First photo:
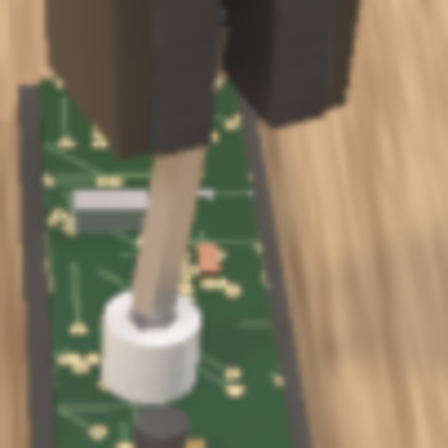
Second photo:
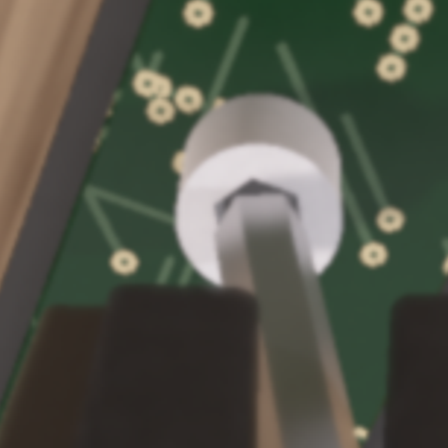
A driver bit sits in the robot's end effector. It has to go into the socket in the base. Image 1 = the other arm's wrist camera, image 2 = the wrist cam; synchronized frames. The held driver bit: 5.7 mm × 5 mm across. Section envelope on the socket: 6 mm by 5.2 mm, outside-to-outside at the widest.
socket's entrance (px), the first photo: (152, 316)
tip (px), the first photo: (152, 305)
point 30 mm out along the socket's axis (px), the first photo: (165, 84)
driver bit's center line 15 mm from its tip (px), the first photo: (173, 190)
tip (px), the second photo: (259, 229)
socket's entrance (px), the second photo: (259, 221)
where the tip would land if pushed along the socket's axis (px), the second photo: (259, 220)
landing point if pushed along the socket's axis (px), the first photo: (152, 316)

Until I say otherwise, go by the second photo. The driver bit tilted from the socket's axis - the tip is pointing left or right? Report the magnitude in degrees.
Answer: left, 6.2°

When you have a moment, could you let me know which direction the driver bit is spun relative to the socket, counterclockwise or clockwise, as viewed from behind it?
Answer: Counterclockwise

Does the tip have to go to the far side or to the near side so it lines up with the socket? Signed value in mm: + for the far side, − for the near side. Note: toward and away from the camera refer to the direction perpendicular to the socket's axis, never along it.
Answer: 0.1

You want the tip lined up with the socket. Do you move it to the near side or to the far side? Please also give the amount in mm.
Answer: far side, 0.1 mm

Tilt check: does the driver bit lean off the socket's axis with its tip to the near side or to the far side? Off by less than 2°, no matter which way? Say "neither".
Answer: neither

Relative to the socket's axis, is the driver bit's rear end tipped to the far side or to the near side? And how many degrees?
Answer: far side, 0.2°

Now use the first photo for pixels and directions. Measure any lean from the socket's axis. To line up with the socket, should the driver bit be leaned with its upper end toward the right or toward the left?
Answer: Its upper end should be leaned toward the left.

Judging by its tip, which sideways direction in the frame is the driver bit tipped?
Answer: Left
